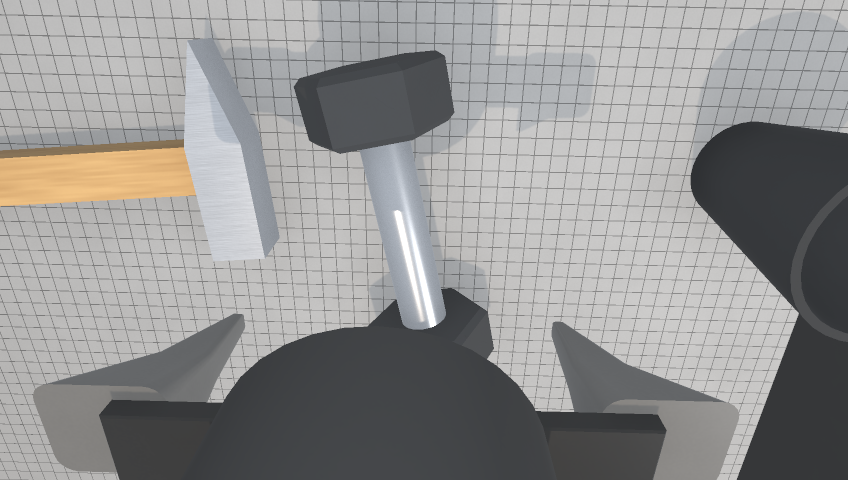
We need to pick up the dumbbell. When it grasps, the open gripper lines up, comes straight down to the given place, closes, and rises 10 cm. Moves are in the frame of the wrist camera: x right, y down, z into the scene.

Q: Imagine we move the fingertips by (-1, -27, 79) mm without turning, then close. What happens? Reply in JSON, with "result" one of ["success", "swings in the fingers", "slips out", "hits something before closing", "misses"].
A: {"result": "slips out"}

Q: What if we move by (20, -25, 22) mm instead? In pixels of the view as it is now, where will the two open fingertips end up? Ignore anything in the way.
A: (317, 246) and (589, 252)

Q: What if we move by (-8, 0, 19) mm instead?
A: (241, 312) and (518, 319)
